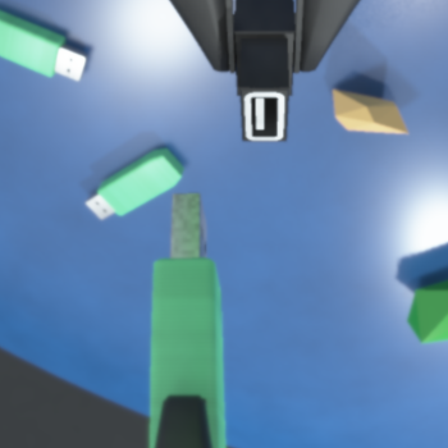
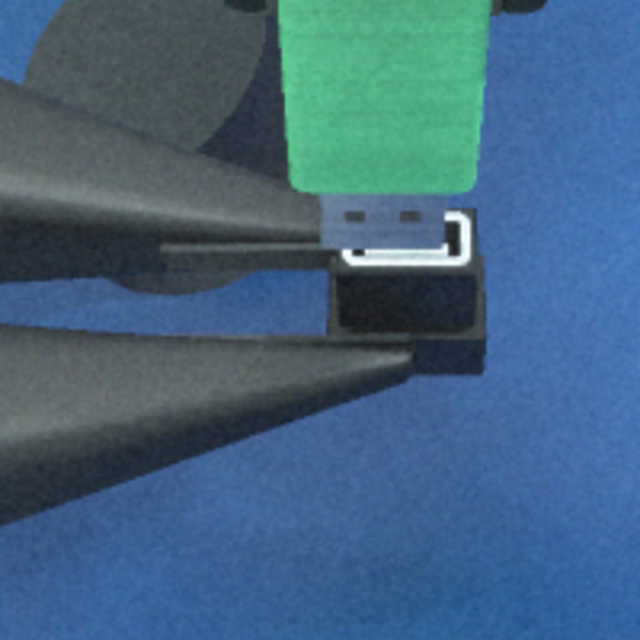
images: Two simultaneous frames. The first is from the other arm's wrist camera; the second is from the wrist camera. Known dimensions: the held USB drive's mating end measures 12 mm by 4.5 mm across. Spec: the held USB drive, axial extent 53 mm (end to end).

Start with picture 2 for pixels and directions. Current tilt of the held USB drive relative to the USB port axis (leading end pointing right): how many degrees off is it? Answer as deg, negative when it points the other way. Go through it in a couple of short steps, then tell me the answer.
Leading end at (382, 232)
30 mm back along its center line: (384, 24)
If it were straight, that would be at (377, 38)
The difference has a component of 6.8 px right
At about 12.03 px/mm, that's 6.8 / 12.03 = 0.6 mm
Its rear end leans asin(0.6 / 30) = 1° that way, so its leading end points left
=> -1
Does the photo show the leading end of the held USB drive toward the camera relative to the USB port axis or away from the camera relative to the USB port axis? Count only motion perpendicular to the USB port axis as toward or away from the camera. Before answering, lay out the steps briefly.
Picture 2: leading end at (382, 232), USB port at (406, 239)
Picture 1: leading end at (190, 209), USB port at (264, 117)
Let g be the gap along the axis, d the offset away from picture 2's camera, and s the offset to the right in picture 2
s ≈ -2.6 mm
In picture 2 it looks 0.7 mm out along the axis: 0.53 g + 0.85 d + 0.01 s = 0.7
In picture 1 it looks 15.3 mm out along the axis: 0.79 g - 0.01 d + 0.61 s = 15.3
Solving: g = 21.2 mm, d = -12.4 mm
=> Toward
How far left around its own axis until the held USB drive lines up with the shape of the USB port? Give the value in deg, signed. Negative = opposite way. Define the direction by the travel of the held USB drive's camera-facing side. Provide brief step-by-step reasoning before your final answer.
Across its leading end, its midline runs from (321, 231) to (443, 232)
Matched to the USB port, that would run from (321, 231) to (443, 232)
So it's rolled about 0°
=> 0
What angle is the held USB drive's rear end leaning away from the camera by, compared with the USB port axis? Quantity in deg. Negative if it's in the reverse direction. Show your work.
If it were straight, the held USB drive would be seen about 32° from end-on
It's seen about 35° from end-on
Its rear end leans 35 - 32 = 3° away from the camera, so its leading end points toward the camera
=> 3
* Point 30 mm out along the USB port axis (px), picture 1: (264, 265)
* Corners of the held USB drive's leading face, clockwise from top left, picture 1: (172, 192), (200, 191), (206, 225), (181, 225)
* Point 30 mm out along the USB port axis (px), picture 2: (406, 79)
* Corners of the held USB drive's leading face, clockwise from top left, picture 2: (322, 213), (442, 214), (443, 251), (321, 250)
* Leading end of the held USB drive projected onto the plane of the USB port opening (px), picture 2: (385, 332)
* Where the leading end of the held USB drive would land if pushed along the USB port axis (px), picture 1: (198, 109)
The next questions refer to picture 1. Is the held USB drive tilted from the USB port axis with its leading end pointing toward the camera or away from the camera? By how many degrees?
Toward, 1 deg
